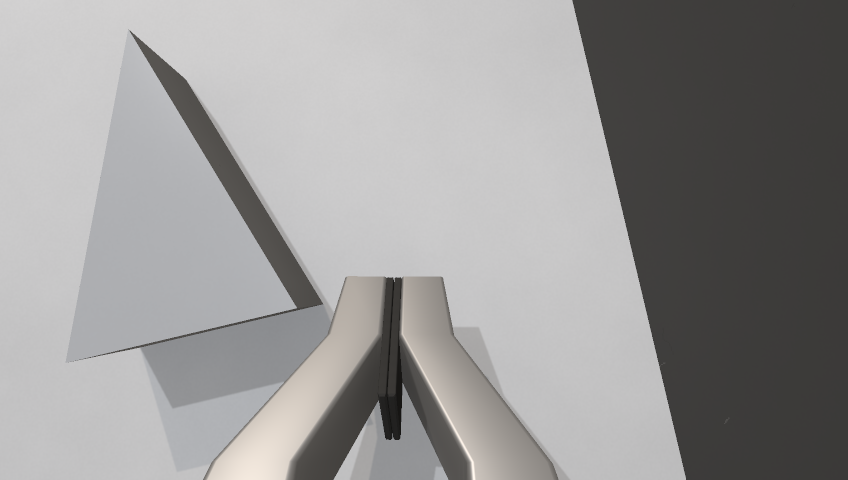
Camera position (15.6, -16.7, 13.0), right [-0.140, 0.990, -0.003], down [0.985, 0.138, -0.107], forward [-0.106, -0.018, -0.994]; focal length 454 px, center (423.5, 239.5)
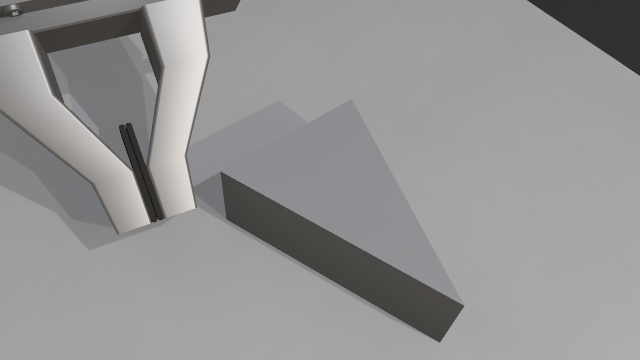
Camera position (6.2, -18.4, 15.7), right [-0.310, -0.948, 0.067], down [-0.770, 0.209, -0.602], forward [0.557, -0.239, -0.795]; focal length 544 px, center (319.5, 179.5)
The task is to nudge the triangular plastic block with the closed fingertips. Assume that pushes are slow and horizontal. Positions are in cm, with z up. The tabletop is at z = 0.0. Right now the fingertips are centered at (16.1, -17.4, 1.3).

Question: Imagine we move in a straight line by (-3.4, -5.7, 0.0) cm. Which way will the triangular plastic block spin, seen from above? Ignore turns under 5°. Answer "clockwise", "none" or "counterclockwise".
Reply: counterclockwise
